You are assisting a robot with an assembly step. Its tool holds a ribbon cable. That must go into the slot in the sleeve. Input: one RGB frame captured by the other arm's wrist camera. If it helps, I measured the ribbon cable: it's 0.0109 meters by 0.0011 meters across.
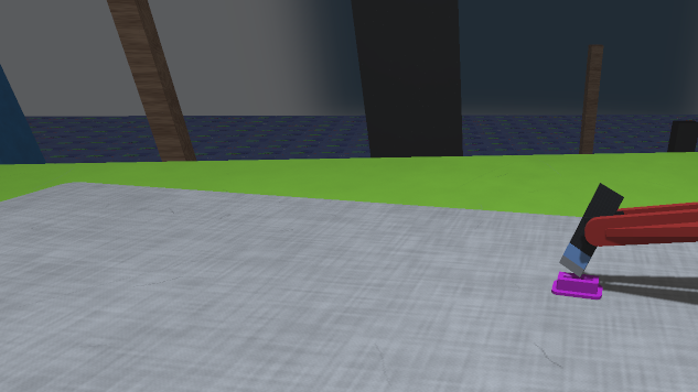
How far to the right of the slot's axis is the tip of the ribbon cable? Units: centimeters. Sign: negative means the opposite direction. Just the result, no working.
-0.37

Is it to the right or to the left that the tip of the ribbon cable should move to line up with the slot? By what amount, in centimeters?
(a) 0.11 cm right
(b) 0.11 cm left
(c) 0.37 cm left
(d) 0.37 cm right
d

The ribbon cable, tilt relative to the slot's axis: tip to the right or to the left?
Left

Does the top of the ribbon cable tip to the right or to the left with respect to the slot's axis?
Right

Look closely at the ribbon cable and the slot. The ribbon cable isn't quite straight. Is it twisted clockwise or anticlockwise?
clockwise

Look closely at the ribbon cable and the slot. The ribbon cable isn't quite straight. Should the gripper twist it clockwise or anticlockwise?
anticlockwise

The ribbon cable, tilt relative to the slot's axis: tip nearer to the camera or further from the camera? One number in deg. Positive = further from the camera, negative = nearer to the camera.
0

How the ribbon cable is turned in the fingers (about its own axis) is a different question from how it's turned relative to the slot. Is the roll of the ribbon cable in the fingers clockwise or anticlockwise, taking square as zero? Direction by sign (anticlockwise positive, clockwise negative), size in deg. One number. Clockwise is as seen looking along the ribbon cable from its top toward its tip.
-24

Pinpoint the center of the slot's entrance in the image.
(578, 277)

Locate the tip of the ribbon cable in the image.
(569, 269)

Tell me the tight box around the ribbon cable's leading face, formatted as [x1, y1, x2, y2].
[559, 262, 581, 277]

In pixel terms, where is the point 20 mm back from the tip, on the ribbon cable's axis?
(591, 229)

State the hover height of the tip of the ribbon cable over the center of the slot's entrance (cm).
0.25

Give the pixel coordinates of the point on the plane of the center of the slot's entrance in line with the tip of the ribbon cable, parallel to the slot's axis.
(569, 274)

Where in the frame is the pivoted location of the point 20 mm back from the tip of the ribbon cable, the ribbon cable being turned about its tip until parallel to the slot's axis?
(573, 224)
